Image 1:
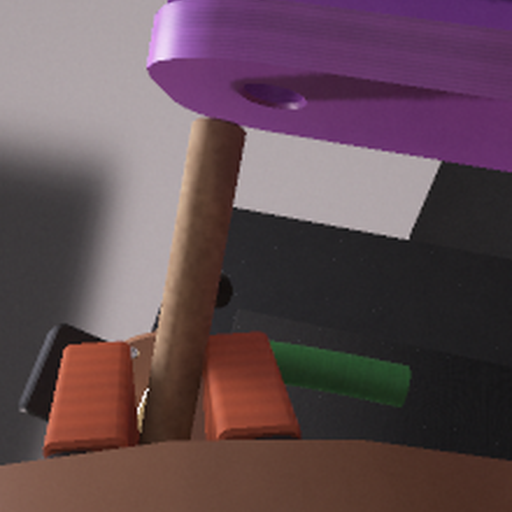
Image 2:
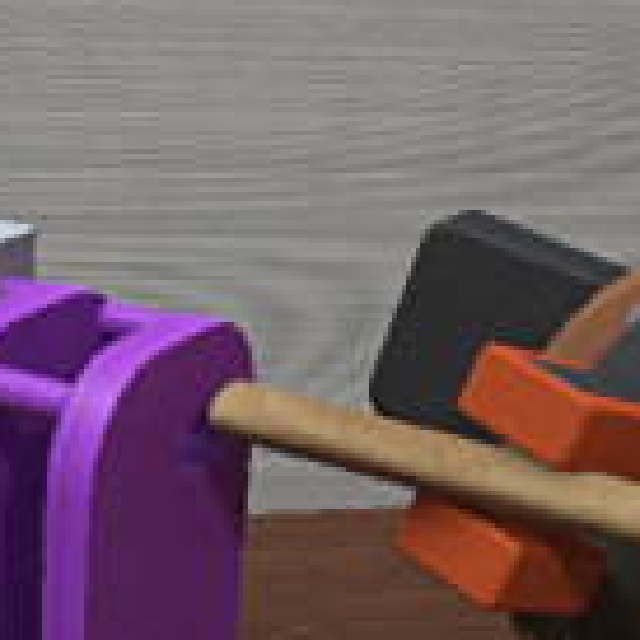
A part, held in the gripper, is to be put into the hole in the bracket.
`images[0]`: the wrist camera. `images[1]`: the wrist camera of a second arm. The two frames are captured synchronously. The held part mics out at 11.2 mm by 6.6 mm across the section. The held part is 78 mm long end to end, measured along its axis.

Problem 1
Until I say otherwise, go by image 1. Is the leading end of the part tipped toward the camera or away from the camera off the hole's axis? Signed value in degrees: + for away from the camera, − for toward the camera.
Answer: +0.4

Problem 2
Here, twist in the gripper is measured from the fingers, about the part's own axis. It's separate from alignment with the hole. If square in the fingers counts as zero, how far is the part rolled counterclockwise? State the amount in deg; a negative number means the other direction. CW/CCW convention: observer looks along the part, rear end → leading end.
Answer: +7.5

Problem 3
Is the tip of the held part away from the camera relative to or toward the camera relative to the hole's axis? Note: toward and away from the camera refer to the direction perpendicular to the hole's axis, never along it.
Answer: away

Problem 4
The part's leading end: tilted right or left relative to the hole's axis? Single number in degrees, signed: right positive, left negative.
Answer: -0.8

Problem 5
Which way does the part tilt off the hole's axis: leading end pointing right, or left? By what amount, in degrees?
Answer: left, 0.8 deg

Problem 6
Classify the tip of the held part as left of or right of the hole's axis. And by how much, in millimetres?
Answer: left, 5 mm
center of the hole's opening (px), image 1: [272, 97]
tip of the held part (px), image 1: [219, 125]
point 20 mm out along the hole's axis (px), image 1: [237, 267]
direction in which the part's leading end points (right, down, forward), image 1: [0.17, -0.97, -0.17]
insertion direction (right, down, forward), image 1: [0.18, -0.97, -0.18]
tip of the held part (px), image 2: [228, 408]
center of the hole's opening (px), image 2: [201, 442]
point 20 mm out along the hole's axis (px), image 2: [349, 480]
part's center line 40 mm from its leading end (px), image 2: [541, 490]
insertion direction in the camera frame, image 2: [-0.89, -0.28, 0.35]
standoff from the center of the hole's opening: 4 mm
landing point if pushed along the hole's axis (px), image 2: [199, 401]
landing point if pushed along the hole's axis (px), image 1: [226, 92]

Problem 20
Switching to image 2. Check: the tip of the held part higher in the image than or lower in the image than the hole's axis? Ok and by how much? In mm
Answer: higher, 5 mm

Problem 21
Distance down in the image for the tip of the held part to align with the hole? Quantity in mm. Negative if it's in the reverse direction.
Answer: +5
